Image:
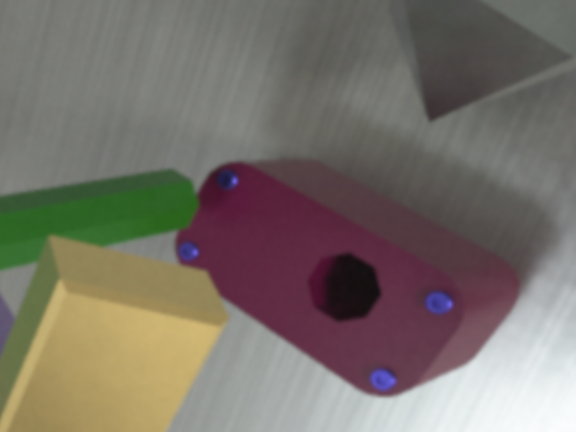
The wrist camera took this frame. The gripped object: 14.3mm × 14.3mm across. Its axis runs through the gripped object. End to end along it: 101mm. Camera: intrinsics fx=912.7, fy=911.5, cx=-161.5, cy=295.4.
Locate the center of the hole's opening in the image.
(343, 287)
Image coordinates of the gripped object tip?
(171, 200)
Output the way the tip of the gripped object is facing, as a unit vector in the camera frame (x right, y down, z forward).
[0.80, -0.17, 0.58]
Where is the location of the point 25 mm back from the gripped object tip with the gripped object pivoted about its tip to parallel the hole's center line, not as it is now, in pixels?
(106, 206)
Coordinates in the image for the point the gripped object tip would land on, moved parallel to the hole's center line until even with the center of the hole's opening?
(198, 198)
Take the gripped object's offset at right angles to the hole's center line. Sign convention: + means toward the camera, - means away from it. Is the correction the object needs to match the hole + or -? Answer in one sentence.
The correction is +.
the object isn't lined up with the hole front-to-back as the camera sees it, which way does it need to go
forward, toward the camera
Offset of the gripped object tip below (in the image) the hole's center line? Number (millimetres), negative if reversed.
-26
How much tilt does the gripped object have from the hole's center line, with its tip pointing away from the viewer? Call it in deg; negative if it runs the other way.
-2
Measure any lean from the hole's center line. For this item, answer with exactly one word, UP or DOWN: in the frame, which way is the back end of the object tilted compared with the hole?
DOWN
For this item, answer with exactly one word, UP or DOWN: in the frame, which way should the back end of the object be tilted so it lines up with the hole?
UP
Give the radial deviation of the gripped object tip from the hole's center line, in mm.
39
